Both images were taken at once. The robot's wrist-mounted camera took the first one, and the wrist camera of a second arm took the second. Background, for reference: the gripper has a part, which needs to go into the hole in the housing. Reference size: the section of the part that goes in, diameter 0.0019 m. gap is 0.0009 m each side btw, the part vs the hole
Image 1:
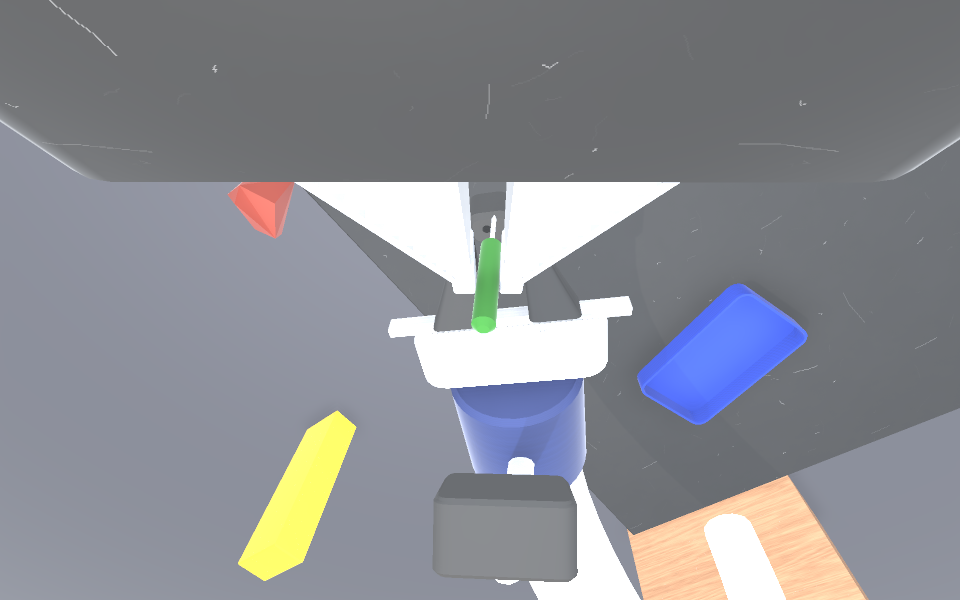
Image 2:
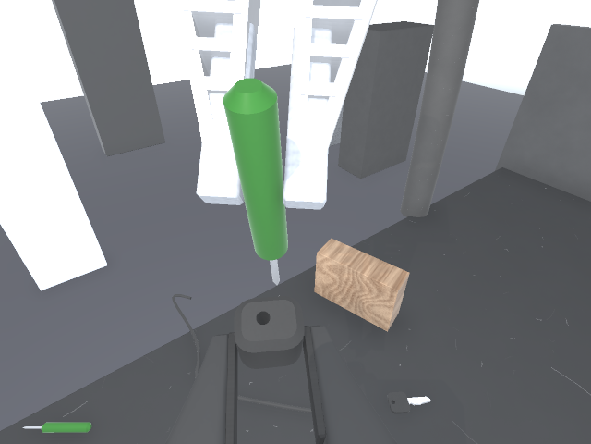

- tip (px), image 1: (494, 215)
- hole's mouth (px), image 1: (486, 229)
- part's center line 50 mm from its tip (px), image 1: (485, 304)
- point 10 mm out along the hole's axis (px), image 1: (486, 244)
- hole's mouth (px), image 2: (263, 317)
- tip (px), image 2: (277, 285)
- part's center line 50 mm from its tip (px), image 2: (256, 144)
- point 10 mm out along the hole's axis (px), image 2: (261, 301)
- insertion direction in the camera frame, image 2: [-0.03, 0.63, 0.77]
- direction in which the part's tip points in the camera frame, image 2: [0.03, 0.63, 0.78]
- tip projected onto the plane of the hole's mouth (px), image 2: (277, 289)
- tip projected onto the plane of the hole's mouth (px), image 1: (494, 211)

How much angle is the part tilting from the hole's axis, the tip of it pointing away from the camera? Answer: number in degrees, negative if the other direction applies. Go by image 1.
-1

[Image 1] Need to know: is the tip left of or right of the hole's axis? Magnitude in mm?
right, 3.1 mm

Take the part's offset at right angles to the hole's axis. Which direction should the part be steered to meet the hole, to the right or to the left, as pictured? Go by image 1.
It should be steered to the left.

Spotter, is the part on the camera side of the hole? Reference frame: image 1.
Yes

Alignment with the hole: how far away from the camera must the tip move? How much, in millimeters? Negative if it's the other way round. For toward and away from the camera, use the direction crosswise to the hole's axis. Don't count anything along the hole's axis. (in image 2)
-8.2
